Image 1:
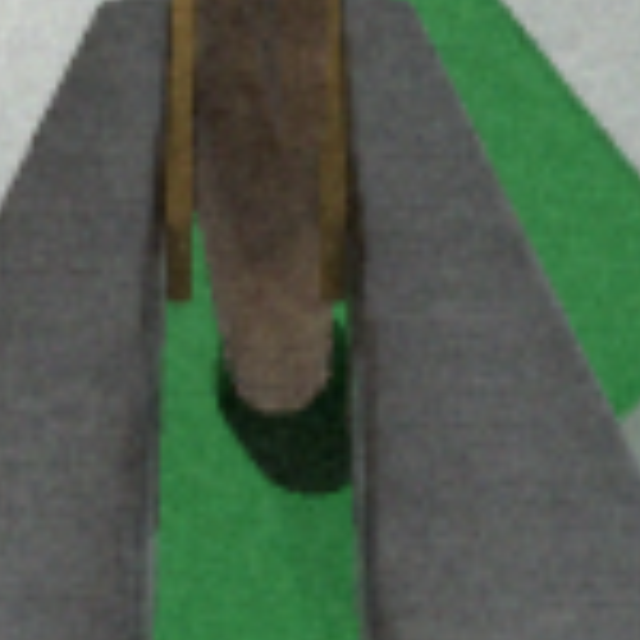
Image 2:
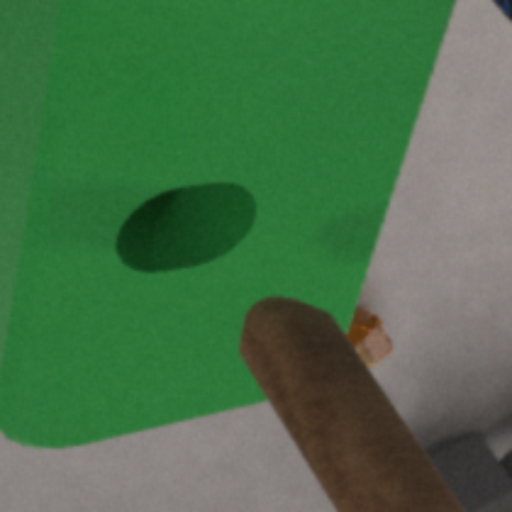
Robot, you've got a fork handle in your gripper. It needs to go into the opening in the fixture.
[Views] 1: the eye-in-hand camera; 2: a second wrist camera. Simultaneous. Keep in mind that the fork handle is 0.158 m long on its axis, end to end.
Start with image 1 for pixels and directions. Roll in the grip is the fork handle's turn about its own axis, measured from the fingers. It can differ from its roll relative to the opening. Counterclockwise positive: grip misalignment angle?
+16°
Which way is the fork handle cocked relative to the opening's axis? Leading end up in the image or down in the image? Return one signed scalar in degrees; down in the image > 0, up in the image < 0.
-1
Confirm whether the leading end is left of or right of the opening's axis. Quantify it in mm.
left, 2.6 mm
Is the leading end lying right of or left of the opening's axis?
left
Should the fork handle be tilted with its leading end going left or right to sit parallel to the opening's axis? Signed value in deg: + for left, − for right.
1
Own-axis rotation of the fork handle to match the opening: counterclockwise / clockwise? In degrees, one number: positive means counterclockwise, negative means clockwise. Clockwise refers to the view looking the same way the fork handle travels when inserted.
21
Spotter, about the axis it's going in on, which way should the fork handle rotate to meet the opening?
Counterclockwise
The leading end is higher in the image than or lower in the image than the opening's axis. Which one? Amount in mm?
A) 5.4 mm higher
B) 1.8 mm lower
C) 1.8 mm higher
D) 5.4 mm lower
C
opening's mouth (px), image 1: (300, 395)
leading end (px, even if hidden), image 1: (273, 343)
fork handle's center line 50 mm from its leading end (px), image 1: (266, 233)
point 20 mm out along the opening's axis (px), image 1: (303, 360)
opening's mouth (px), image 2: (188, 227)
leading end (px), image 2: (273, 313)
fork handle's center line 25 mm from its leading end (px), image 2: (373, 467)
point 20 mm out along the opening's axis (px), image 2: (257, 341)
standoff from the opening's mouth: 17.2 mm
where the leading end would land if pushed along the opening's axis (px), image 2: (213, 218)
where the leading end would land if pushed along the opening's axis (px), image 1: (272, 373)
